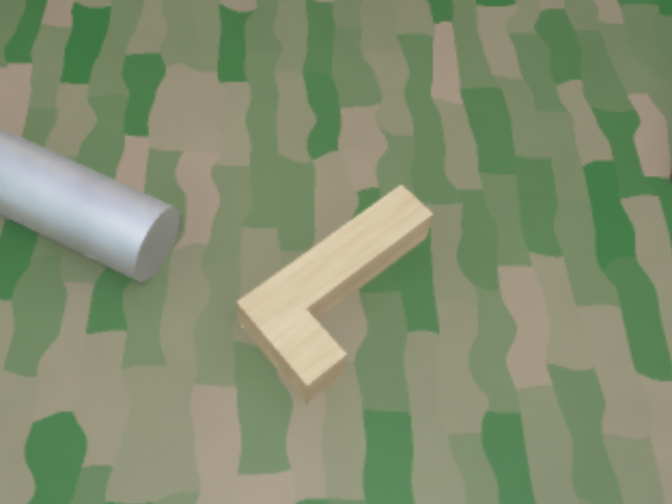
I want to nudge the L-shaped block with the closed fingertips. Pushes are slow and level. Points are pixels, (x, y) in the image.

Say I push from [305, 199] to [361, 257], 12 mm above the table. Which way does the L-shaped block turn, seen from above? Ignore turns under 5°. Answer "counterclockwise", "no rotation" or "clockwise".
clockwise
